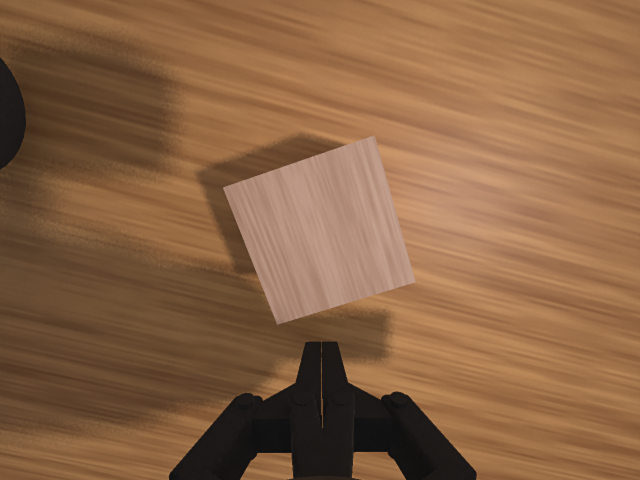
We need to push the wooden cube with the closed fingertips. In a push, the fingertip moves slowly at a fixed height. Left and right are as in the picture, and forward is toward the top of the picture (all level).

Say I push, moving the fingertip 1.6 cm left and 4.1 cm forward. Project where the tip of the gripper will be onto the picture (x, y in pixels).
[276, 248]

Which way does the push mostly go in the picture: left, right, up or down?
up

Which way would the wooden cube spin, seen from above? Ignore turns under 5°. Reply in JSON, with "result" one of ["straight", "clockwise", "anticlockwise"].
{"result": "clockwise"}

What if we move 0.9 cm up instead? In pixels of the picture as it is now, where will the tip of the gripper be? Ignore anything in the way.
[321, 369]

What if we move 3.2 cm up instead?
[322, 421]
